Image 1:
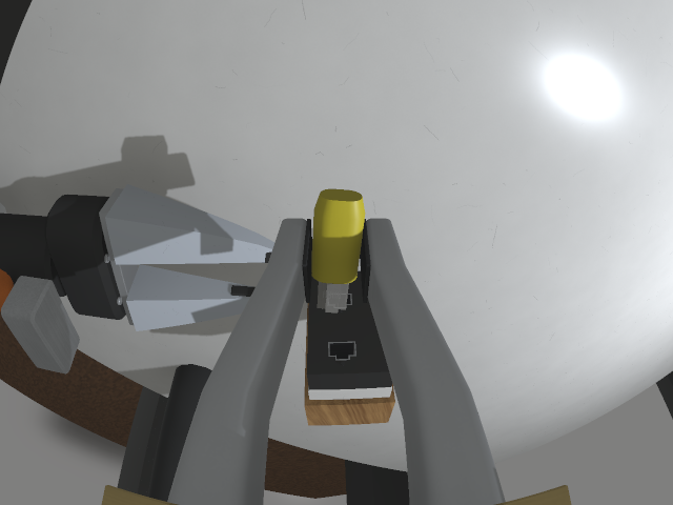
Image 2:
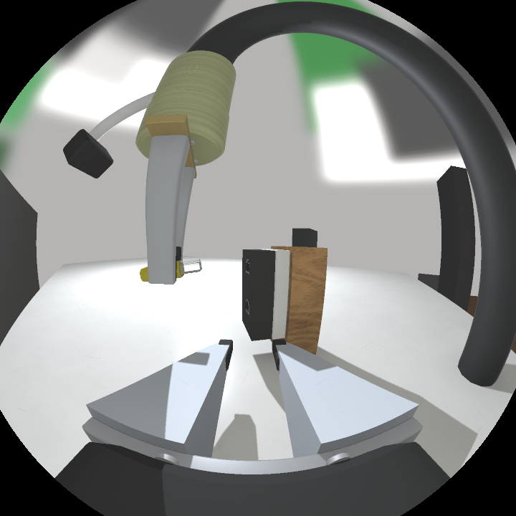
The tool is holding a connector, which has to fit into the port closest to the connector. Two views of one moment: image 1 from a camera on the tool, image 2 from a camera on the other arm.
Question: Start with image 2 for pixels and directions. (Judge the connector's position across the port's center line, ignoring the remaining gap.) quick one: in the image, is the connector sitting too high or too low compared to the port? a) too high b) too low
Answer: a
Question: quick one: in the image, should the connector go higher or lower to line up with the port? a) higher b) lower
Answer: b
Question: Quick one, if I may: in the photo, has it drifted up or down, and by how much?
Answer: Up, 2 mm
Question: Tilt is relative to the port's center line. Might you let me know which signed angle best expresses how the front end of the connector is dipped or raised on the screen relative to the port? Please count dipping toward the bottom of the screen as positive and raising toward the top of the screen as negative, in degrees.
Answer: -7°
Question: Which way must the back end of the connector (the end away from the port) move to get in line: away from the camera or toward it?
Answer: Toward it
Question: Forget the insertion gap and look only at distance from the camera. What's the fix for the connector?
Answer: Move it away from the camera.
